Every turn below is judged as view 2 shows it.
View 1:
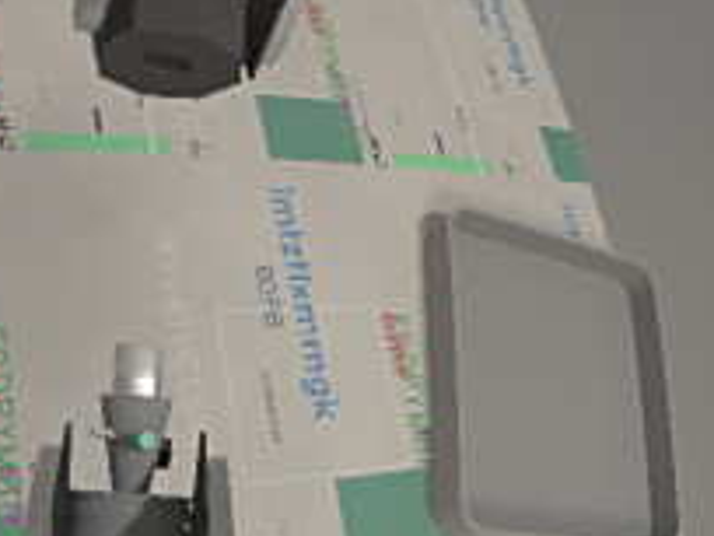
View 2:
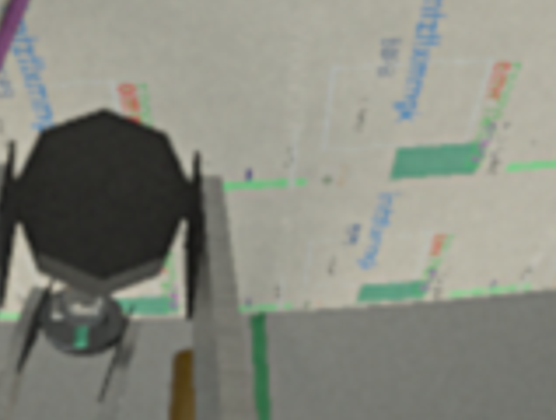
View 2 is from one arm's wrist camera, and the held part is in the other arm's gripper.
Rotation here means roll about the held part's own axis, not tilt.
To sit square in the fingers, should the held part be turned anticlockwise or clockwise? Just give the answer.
Clockwise
